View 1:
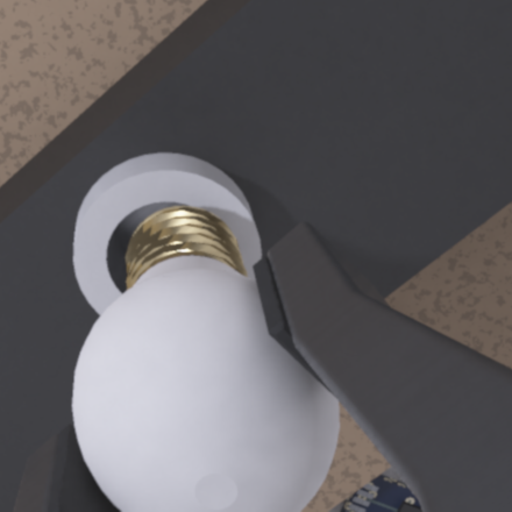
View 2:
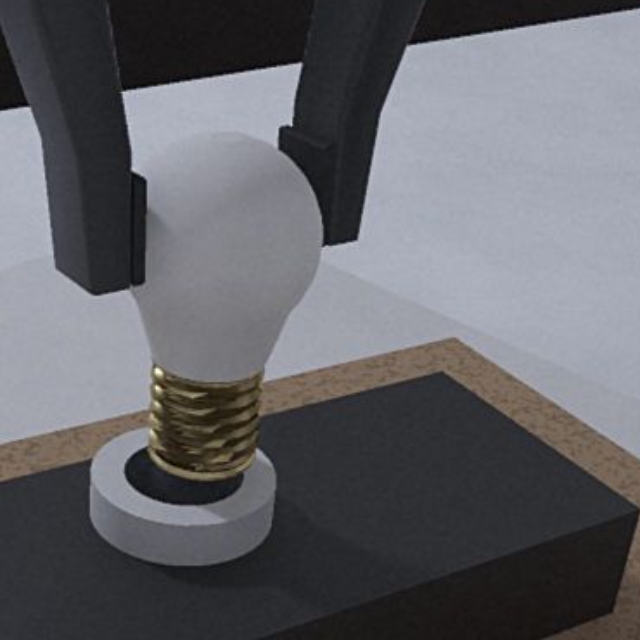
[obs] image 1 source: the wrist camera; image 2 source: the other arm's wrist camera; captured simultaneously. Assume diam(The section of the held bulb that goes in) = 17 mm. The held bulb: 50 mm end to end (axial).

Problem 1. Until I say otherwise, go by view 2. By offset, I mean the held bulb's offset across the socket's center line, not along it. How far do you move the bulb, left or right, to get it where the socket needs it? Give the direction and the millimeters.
2.4 mm left
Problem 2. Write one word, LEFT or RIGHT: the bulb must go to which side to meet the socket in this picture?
LEFT
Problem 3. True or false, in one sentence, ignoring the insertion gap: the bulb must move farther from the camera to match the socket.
False, it must not move farther from the camera.
